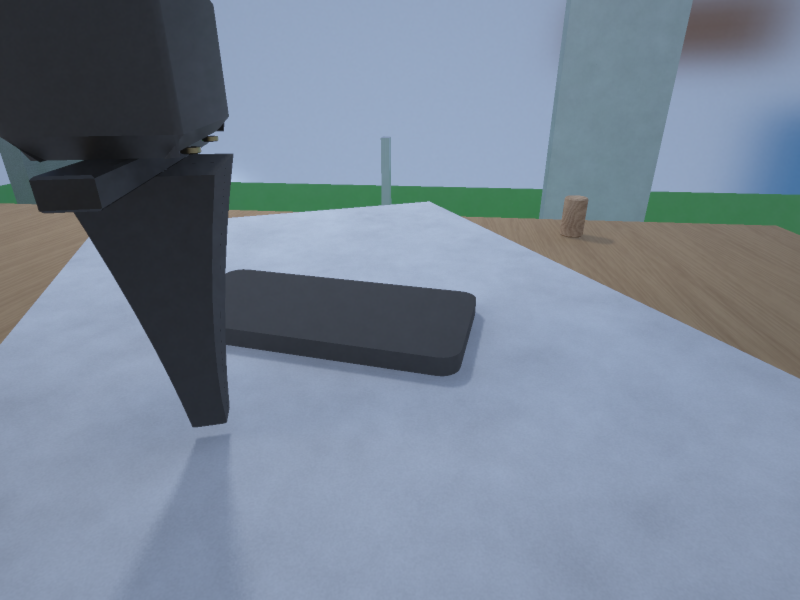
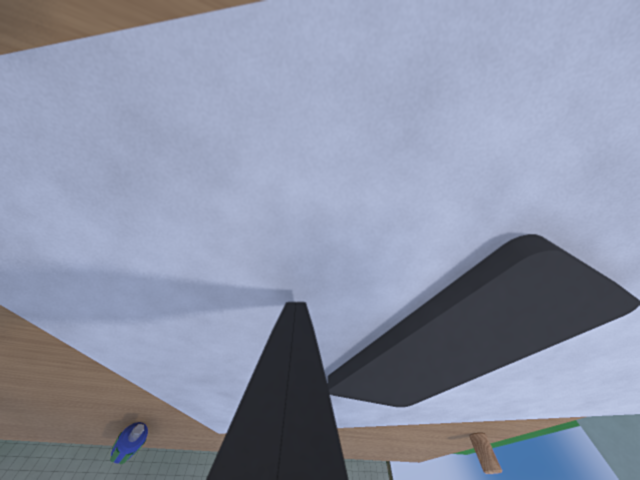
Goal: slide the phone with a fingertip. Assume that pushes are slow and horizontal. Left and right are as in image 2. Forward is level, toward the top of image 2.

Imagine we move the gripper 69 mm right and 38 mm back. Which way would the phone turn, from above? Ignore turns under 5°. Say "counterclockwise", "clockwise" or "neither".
neither
